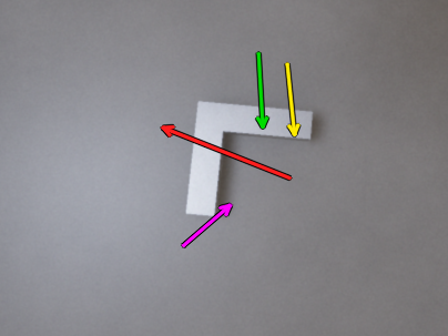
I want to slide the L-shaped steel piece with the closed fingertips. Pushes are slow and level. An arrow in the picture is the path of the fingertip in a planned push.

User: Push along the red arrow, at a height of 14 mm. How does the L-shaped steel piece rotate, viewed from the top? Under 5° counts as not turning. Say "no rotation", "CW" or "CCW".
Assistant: CW
